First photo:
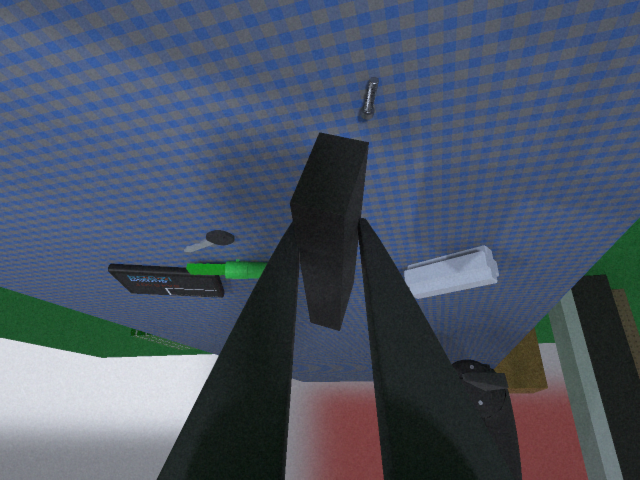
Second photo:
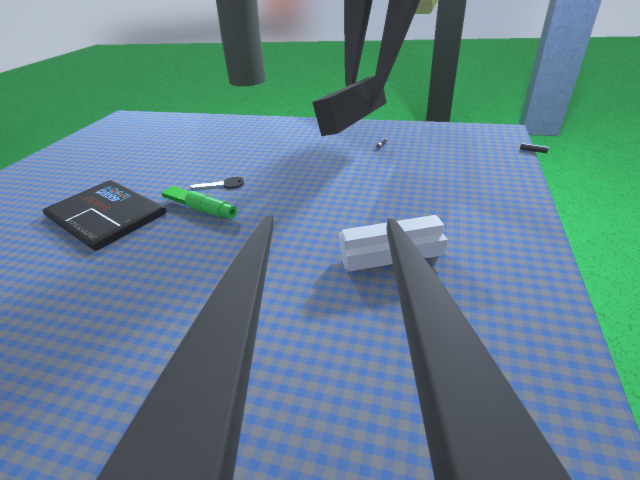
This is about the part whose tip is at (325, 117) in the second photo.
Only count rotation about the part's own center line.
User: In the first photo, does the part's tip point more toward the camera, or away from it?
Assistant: Away
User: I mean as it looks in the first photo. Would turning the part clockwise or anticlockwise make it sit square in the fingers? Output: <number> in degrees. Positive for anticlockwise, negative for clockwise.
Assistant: 16
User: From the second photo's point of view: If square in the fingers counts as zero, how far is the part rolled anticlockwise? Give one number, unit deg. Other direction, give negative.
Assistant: 16
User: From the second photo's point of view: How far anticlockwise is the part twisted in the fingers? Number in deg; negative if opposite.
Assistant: 16
